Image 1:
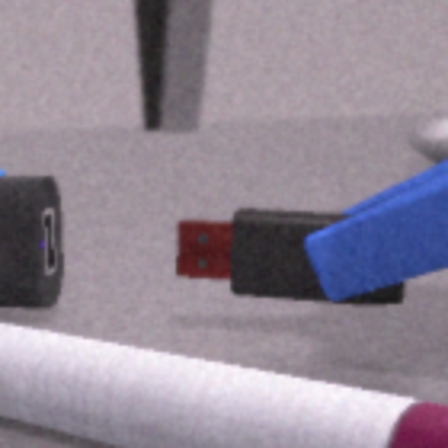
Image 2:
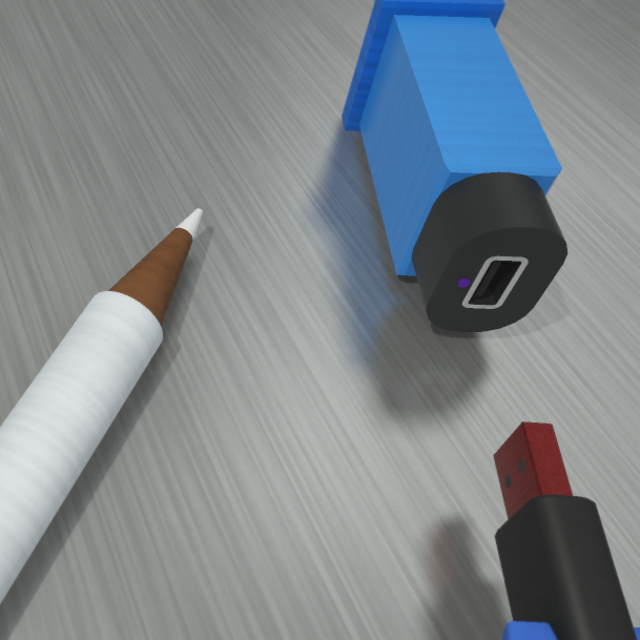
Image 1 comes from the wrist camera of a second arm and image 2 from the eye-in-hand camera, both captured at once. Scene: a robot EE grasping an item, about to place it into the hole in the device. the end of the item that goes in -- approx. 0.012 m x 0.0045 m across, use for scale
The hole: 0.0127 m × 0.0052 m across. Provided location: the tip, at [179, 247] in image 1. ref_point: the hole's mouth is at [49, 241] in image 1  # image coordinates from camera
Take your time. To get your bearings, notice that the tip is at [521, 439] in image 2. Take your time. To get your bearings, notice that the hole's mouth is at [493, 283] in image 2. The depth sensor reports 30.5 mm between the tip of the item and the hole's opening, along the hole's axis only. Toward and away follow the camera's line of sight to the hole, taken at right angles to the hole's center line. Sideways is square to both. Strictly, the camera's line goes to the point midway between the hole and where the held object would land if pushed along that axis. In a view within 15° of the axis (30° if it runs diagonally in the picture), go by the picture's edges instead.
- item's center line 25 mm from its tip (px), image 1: [297, 255]
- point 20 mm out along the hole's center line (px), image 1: [136, 242]
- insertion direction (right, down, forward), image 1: [-0.95, -0.01, 0.33]
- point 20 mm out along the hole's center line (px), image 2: [528, 380]
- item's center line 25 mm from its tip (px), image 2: [566, 614]
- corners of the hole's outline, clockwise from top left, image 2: [492, 259], [522, 261], [495, 305], [467, 304]
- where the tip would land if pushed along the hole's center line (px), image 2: [470, 283]
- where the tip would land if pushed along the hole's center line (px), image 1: [44, 245]
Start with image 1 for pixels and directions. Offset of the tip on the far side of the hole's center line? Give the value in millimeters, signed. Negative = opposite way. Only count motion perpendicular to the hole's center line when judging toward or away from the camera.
-3.9
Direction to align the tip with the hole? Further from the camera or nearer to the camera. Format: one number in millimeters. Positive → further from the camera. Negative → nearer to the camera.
3.9
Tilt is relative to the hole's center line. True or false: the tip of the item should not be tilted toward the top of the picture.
True
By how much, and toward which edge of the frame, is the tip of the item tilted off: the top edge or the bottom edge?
3° toward the top edge
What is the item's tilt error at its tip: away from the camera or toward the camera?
The tip is off by 2° away from the camera.
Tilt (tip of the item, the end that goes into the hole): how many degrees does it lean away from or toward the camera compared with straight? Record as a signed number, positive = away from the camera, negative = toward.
2°
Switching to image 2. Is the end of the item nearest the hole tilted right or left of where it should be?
right
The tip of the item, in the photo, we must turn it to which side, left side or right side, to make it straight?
left
